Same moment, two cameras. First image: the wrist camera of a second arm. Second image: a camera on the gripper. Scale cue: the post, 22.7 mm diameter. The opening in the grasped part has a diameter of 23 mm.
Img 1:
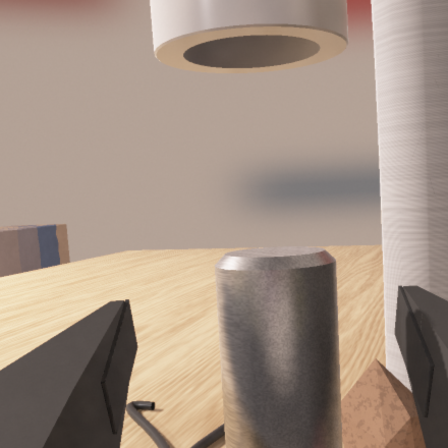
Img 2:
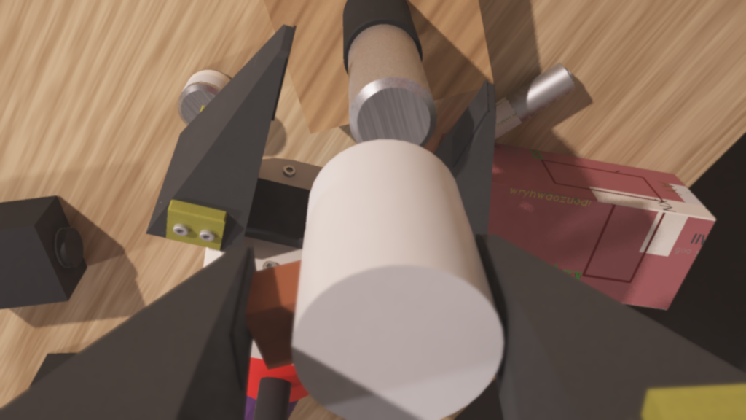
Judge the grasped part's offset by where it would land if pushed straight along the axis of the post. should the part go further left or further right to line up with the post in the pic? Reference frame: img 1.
further right
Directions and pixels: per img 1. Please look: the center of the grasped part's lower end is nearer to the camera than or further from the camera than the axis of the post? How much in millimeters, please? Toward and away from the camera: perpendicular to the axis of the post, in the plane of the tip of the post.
nearer, 6.4 mm
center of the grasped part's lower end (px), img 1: (251, 53)
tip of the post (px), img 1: (274, 251)
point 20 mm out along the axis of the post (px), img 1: (269, 142)
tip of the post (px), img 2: (393, 122)
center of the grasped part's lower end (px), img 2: (384, 209)
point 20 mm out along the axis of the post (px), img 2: (399, 156)
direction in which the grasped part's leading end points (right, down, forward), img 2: [-0.03, -0.50, 0.86]
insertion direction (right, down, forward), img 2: [-0.04, -0.52, 0.85]
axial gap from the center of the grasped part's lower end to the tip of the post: 34.3 mm
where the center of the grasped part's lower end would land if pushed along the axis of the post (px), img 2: (377, 142)
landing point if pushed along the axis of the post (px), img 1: (262, 255)
